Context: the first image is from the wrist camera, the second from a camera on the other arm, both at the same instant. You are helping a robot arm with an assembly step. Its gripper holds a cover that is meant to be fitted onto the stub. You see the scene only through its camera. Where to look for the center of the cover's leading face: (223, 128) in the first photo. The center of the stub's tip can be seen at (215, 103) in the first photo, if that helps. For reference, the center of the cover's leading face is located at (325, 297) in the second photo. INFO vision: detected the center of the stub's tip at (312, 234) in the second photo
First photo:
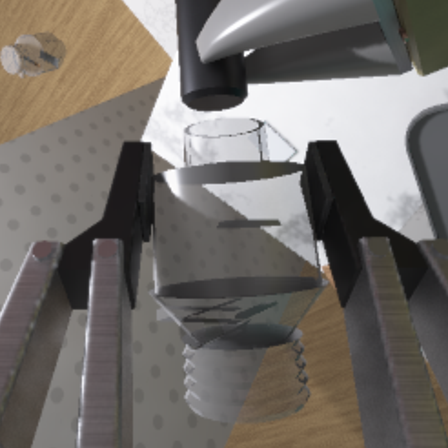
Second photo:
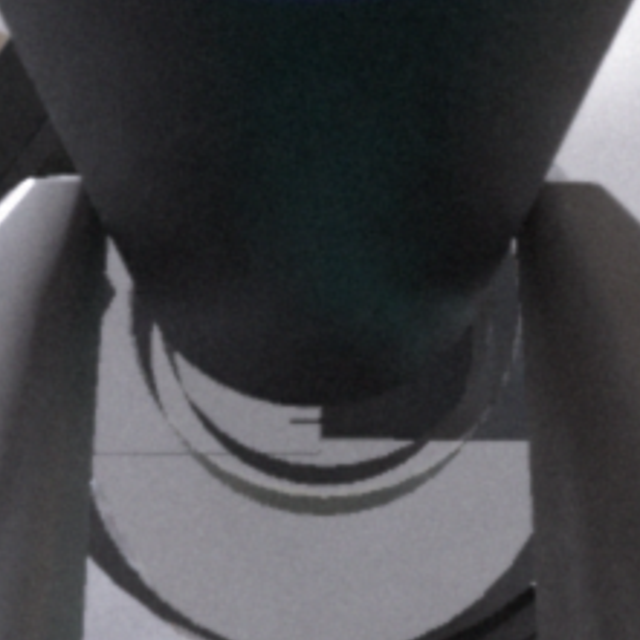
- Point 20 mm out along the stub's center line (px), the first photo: (220, 164)
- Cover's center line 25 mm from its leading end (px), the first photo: (230, 207)
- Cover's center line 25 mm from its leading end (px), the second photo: (322, 367)
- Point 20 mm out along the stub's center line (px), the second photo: (311, 309)
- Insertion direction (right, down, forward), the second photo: [0.00, -0.26, -0.96]
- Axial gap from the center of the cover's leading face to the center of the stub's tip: 0.0085 m
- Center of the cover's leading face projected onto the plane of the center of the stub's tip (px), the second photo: (326, 264)
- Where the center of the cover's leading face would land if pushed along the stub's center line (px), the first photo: (221, 103)
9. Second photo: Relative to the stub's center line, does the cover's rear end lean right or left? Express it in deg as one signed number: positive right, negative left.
0
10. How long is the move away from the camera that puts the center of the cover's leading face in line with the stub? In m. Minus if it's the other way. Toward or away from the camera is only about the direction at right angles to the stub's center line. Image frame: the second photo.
0.0019
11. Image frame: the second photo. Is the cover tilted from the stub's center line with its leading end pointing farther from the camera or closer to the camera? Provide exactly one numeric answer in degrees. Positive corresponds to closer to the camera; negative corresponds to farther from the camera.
0
